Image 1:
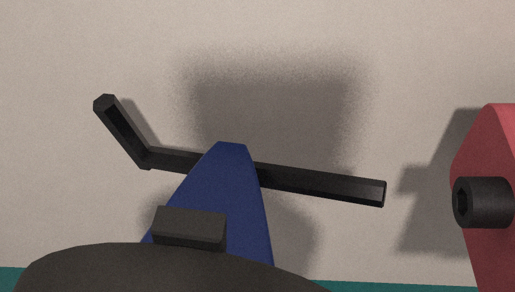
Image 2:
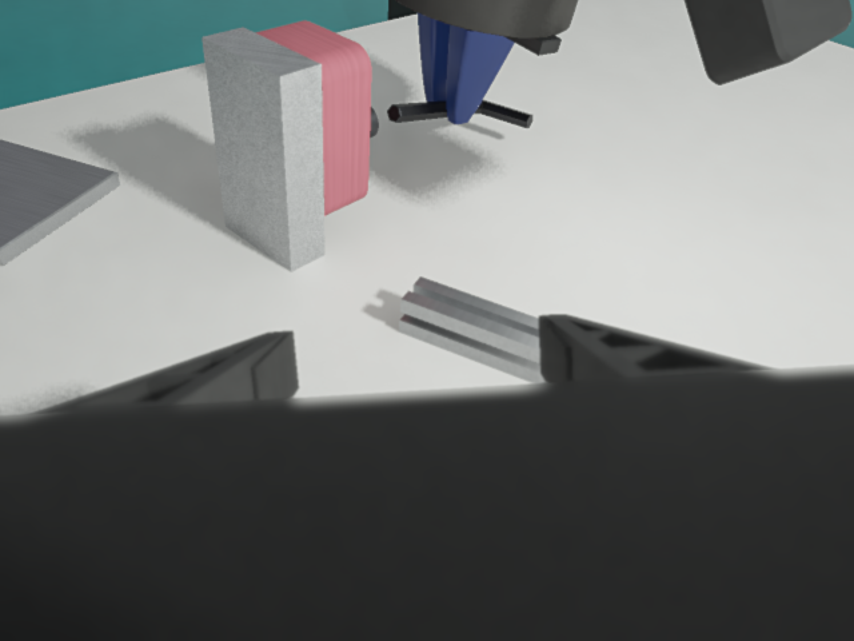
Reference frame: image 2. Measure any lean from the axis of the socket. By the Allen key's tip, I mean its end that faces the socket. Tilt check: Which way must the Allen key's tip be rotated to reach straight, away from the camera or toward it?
The tip must be rotated 17° away from the camera.
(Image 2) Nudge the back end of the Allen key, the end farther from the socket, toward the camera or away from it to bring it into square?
Toward the camera
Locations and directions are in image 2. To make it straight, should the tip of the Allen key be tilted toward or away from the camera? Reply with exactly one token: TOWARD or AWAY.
AWAY
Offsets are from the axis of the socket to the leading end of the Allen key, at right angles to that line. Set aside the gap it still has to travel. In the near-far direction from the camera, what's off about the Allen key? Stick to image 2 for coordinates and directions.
It's too far from the camera.
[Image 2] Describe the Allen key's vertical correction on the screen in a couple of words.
Move it up
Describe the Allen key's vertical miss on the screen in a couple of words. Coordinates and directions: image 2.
Too far down
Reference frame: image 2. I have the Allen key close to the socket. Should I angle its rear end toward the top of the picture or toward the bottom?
Top
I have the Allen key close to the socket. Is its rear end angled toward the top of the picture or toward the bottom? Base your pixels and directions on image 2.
Bottom
